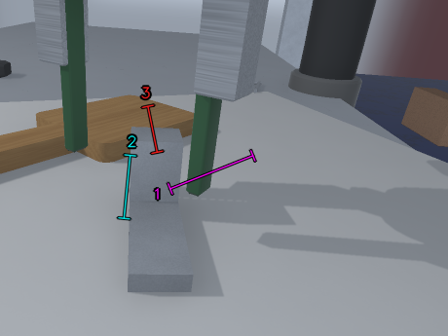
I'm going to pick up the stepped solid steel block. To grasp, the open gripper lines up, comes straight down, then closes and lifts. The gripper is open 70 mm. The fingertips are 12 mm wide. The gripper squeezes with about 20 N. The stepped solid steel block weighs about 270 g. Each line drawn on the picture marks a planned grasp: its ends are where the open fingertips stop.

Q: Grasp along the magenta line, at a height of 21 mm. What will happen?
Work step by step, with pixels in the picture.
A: Open fingertips: (170, 188) and (252, 155)
Way in: clear.
The fingers overlap it by 20 mm from their tips.
They meet a corner or a slope.
That's too steep for friction to hold.
Answer: It slips out of the fingers as they lift.
